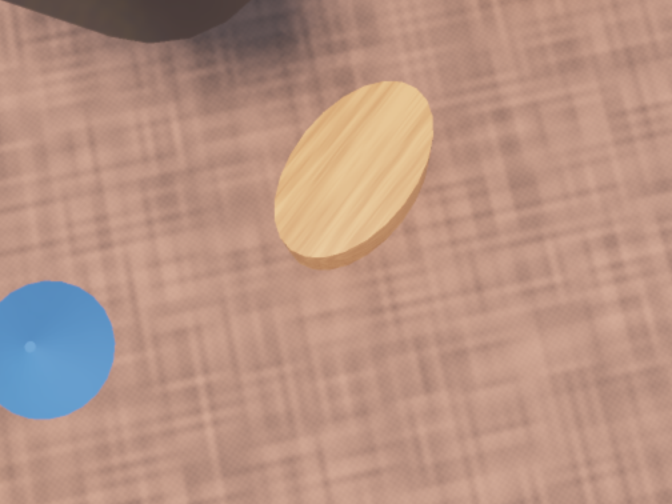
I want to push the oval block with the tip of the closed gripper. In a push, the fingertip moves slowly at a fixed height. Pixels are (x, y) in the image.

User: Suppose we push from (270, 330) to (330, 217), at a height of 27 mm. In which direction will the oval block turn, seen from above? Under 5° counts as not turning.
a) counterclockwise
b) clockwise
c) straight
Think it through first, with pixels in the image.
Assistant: In the image, it goes mostly up.
The center of mass is at (355, 178). Projected to the push's height, it's at (355, 172).
The push's line passes through the center of mass.
Pushing up, through the center of mass, slides it with almost no turn.
Answer: c
